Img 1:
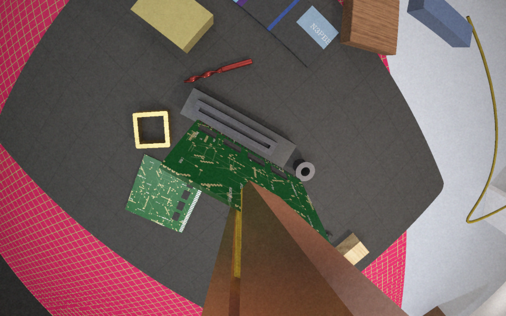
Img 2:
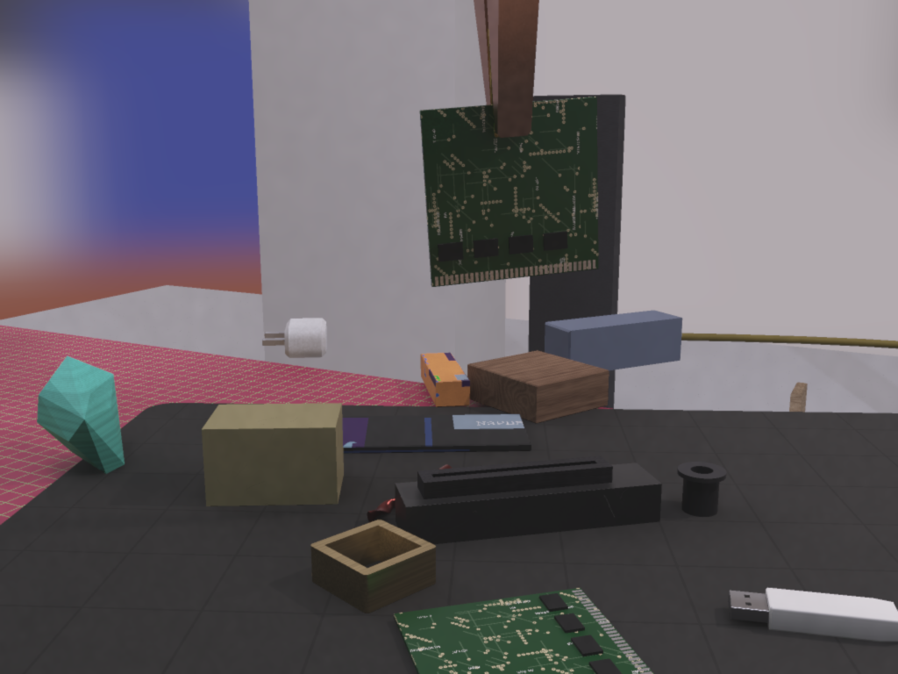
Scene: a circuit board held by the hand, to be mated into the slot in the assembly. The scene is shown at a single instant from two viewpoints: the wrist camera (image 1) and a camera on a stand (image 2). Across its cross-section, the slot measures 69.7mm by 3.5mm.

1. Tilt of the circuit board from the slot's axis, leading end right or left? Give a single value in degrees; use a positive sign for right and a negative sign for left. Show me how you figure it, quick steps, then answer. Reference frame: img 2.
Leading end at (516, 277)
50 mm back along its center line: (511, 149)
If it were straight, that would be at (517, 148)
The difference has a component of 6.6 px left
At about 2.64 px/mm, that's 6.6 / 2.64 = 2.5 mm
Its rear end leans asin(2.5 / 50) = 3° that way, so its leading end points right
=> 3
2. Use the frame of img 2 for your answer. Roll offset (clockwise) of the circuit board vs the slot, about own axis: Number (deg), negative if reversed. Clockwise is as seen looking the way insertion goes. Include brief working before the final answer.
Across its leading end, its midline runs from (434, 286) to (594, 268)
Matched to the slot, that would run from (435, 287) to (594, 268)
So it's rolled about 1° clockwise
=> 1
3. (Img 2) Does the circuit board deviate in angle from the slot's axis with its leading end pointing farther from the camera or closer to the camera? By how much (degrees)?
Farther, 6°
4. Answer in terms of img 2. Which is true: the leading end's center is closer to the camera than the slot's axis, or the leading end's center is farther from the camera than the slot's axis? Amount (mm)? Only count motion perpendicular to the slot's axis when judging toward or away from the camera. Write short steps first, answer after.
Img 2: leading end at (516, 277), slot at (515, 468)
Img 1: leading end at (250, 151), slot at (235, 128)
Let g be the gap along the axis, d the offset away from img 2's camera, and s the offset to the right in img 2
s ≈ -1.0 mm
In img 2 it looks 74.5 mm out along the axis: 0.94 g + 0.35 d = 74.5
In img 1 it looks 2.8 mm across the axis (right is positive): 0.93 d + 0.36 s = 2.8
Solving: g = 78.0 mm, d = 3.4 mm
=> Farther, 3.4 mm
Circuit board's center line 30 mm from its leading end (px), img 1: (252, 172)
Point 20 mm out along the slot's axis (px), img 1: (237, 133)
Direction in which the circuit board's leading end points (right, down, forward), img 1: [-0.03, -0.34, 0.94]
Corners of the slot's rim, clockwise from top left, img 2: (431, 474), (594, 460), (597, 463), (433, 477)
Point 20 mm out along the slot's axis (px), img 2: (516, 421)
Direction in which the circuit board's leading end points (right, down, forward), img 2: [0.06, 0.95, 0.31]
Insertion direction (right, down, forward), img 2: [0.00, 0.98, 0.22]
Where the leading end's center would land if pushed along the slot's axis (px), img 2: (513, 465)
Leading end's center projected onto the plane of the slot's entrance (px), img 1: (237, 125)
